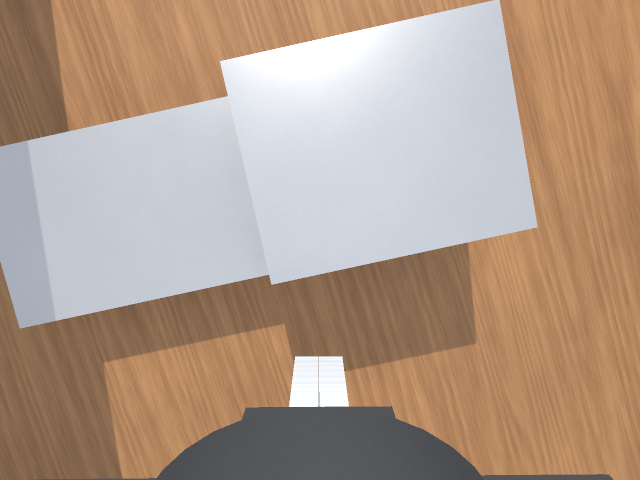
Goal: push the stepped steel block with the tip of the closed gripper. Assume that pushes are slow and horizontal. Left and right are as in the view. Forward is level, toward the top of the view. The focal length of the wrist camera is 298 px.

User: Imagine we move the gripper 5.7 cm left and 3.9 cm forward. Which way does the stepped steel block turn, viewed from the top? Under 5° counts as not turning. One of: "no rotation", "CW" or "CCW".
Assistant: CW

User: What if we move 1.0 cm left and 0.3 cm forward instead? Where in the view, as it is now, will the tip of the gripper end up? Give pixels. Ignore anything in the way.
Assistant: (290, 360)

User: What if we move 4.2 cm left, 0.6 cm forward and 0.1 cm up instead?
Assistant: (195, 352)
